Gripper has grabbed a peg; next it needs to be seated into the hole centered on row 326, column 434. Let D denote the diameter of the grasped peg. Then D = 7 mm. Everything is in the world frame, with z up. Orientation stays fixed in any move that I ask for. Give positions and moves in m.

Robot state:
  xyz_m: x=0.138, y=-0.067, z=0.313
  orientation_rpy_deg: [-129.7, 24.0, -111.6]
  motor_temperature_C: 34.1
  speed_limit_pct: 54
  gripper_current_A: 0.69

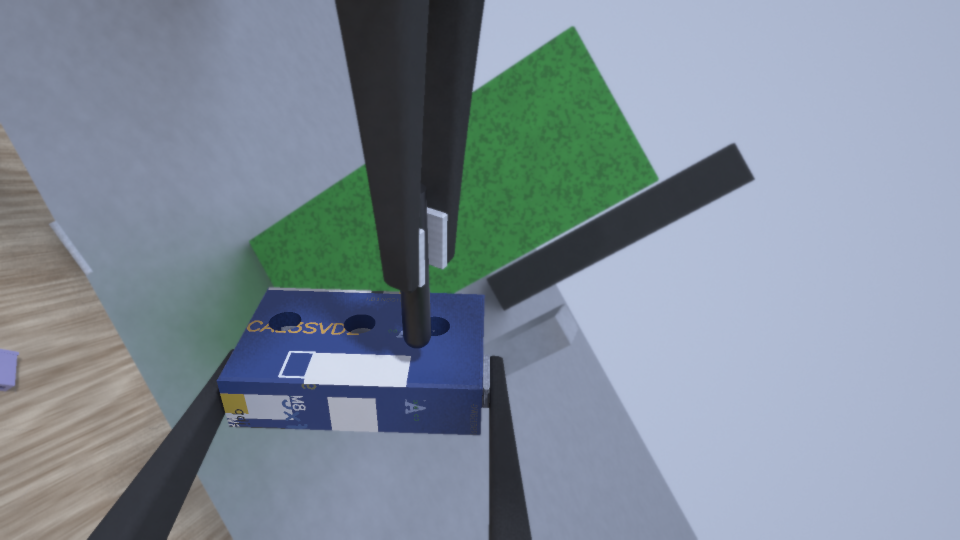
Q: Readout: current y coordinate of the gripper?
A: -0.067 m
